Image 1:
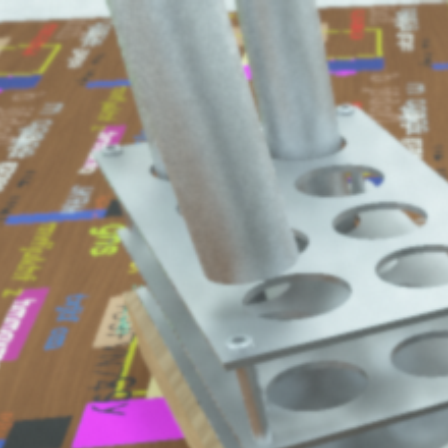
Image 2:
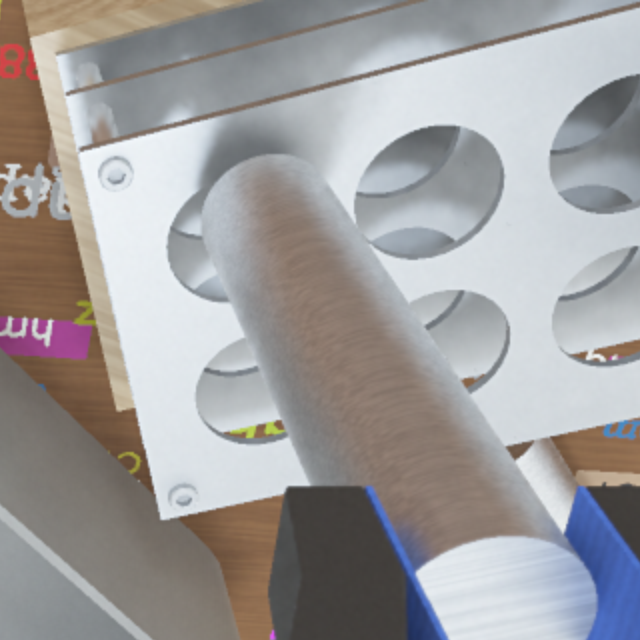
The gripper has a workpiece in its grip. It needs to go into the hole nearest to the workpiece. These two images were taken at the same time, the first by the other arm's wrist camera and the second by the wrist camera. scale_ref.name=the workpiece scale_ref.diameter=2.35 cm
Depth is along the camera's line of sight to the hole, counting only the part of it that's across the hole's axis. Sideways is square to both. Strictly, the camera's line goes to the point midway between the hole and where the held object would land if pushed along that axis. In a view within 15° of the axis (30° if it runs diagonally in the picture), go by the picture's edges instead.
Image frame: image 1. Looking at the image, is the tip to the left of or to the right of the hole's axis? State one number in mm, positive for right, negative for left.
-9.2
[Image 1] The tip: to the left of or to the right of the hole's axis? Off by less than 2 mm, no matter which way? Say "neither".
Left
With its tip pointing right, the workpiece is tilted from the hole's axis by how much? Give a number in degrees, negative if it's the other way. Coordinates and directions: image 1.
4
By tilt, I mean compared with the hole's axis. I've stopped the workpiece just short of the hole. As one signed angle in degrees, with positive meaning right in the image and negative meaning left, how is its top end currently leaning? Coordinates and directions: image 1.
-4°
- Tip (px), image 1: [251, 263]
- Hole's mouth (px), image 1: [297, 295]
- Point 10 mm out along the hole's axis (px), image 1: [289, 258]
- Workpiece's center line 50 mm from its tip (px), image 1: [181, 48]
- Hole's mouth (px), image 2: [238, 240]
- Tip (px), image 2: [266, 217]
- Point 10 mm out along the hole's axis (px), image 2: [249, 266]
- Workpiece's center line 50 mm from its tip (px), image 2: [338, 347]
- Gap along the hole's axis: 8.9 mm
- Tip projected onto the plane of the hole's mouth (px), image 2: [256, 194]
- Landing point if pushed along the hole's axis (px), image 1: [259, 296]
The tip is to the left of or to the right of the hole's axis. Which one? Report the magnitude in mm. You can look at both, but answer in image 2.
Right, 6.1 mm
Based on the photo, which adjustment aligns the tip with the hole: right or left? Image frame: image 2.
Left
